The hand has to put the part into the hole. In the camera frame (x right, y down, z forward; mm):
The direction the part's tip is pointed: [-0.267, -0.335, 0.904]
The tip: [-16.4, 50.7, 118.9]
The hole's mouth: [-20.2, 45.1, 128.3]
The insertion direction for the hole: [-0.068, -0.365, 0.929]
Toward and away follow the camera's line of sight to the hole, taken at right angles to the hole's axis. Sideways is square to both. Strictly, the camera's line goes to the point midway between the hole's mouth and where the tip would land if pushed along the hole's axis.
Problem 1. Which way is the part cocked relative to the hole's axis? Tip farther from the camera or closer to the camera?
farther
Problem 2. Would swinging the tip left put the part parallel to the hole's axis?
no
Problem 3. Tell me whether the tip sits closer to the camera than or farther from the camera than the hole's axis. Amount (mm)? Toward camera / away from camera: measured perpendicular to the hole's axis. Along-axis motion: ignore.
1.4 mm farther
